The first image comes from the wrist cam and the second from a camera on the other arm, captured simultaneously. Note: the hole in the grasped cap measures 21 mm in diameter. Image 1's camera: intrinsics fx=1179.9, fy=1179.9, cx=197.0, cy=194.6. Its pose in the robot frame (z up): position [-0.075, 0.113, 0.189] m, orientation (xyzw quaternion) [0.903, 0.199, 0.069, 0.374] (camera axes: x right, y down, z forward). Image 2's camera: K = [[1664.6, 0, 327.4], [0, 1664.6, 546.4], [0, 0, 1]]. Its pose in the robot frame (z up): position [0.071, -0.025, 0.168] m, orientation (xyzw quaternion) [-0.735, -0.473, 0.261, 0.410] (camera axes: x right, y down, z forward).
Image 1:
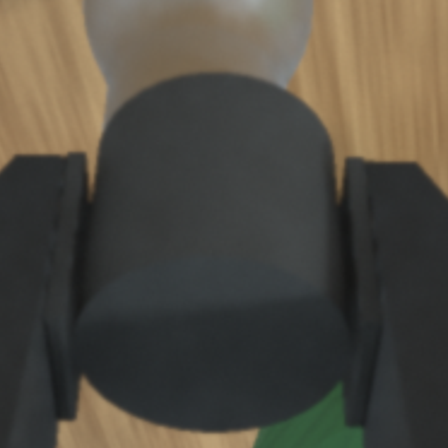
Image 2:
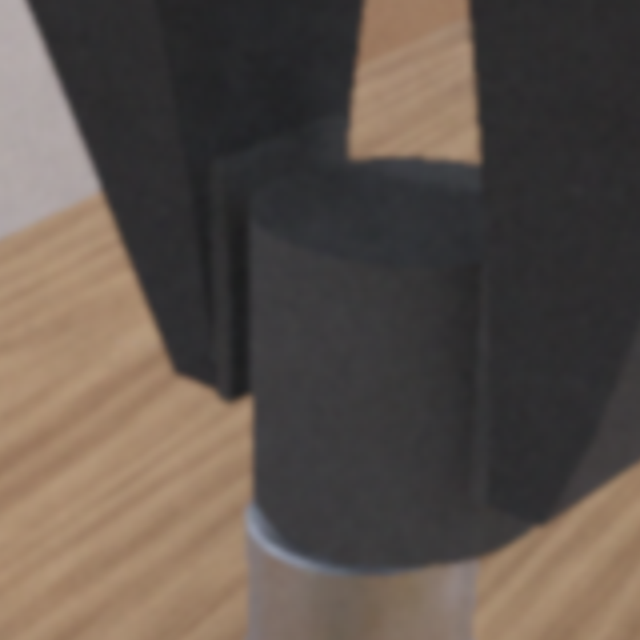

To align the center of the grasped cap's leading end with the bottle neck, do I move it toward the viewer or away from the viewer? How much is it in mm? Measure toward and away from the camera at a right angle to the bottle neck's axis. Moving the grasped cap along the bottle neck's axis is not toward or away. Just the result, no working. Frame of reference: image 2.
Away, 0.3 mm
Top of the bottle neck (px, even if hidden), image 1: (192, 163)
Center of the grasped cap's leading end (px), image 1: (215, 164)
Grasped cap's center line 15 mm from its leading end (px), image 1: (213, 266)
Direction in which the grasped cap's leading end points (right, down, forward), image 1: [0.02, -0.69, 0.72]
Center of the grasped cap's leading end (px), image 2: (399, 492)
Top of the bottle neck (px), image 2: (363, 509)
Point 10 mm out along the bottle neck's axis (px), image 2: (364, 407)
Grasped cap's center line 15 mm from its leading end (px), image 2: (406, 332)
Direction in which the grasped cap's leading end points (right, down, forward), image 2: [-0.02, 0.86, 0.51]
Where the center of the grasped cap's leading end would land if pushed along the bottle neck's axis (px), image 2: (398, 511)
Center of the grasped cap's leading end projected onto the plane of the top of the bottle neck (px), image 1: (215, 152)
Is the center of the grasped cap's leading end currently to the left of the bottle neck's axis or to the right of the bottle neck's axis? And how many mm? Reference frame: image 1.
Right, 2.5 mm
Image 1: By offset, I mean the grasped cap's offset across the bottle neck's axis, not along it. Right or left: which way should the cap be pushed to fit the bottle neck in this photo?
It should be pushed to the left.
